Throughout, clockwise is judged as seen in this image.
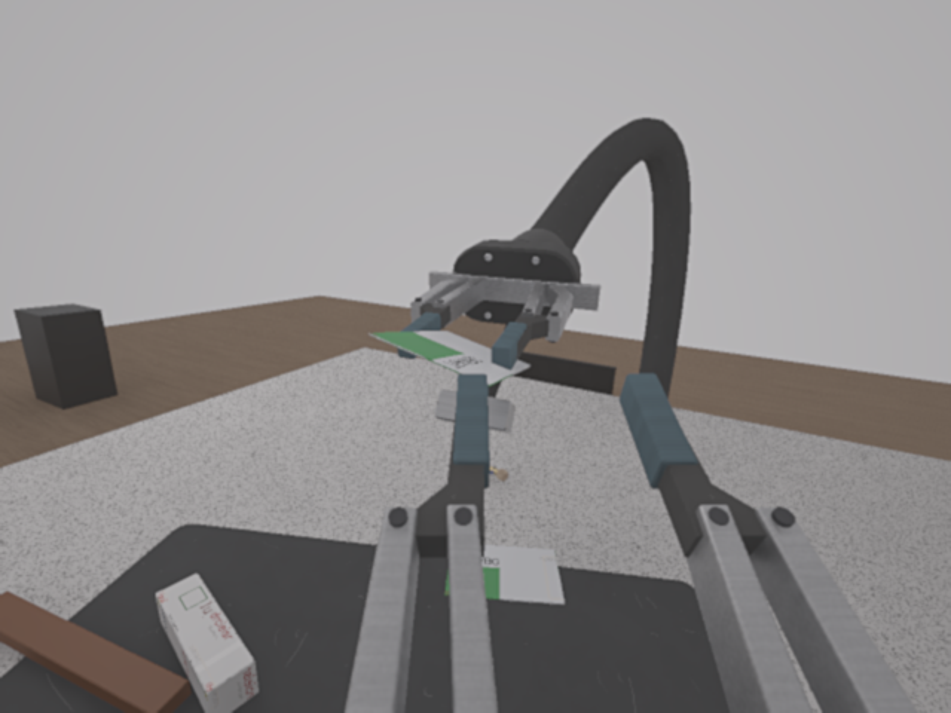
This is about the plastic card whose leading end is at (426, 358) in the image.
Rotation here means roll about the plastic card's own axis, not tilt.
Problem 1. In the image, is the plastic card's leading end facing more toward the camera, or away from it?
Toward
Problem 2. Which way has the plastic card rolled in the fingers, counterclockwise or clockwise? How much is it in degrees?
14.2° clockwise
